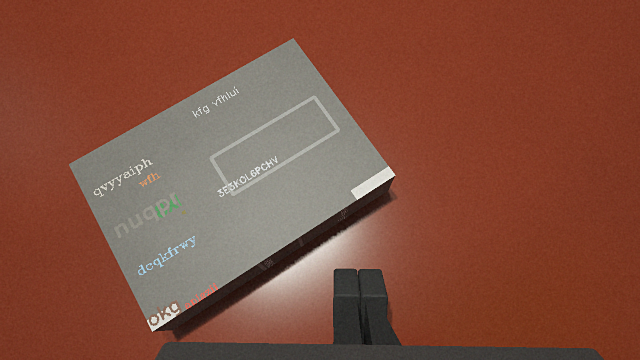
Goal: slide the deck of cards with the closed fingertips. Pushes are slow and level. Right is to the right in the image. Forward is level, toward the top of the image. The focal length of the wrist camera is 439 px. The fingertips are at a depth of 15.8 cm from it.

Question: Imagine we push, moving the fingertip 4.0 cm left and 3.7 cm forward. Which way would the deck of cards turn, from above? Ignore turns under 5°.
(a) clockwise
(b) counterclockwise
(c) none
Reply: c

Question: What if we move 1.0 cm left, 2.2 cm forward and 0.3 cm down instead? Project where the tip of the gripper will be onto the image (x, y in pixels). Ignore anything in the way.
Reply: [328, 231]
